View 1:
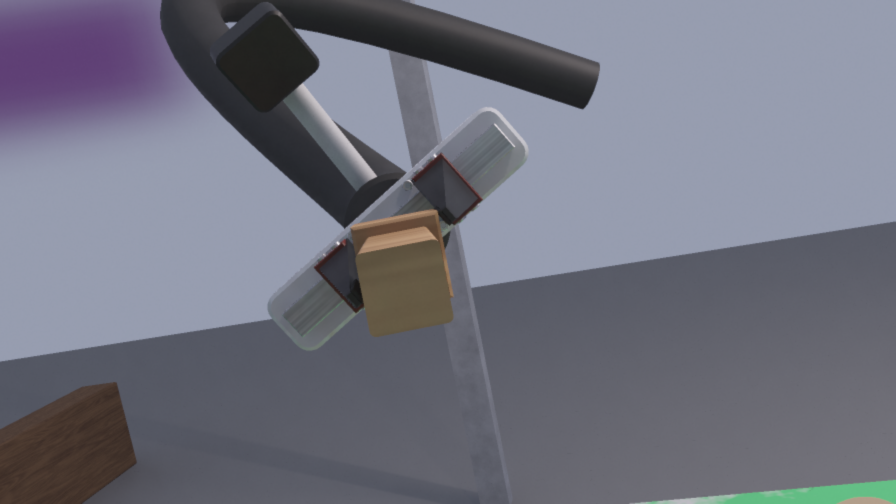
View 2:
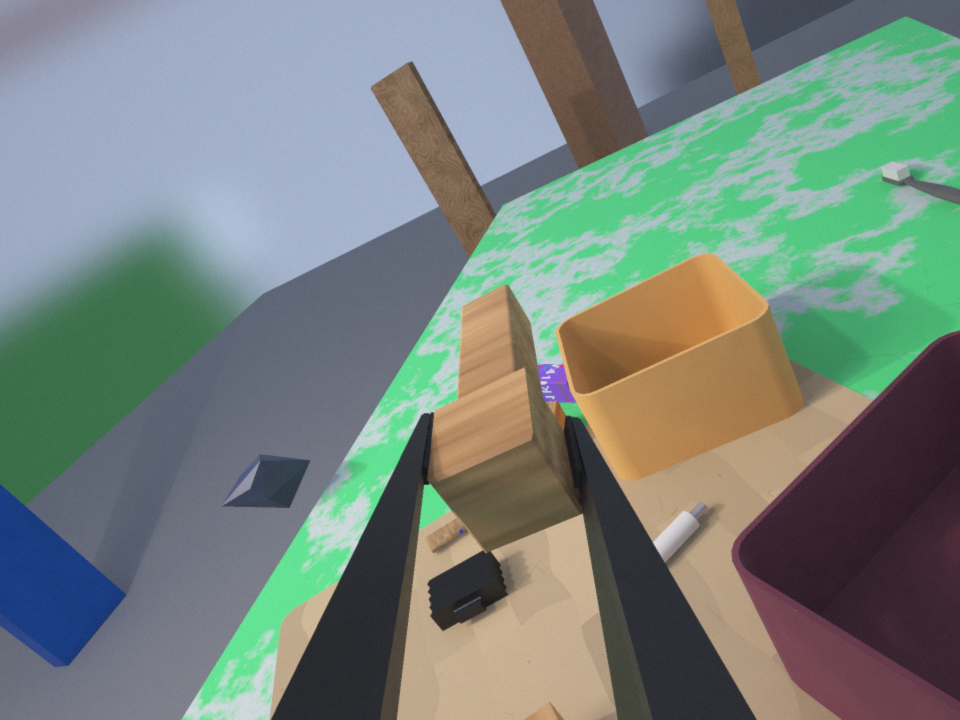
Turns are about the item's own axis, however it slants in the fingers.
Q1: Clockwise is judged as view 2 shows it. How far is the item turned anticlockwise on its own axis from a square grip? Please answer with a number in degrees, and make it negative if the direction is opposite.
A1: 31
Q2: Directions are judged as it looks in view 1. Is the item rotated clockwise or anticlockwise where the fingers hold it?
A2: clockwise
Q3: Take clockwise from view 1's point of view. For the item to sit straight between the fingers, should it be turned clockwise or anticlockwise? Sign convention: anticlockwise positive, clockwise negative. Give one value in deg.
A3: 31
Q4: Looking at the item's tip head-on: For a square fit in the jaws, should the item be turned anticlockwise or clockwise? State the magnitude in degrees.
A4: anticlockwise, 31°
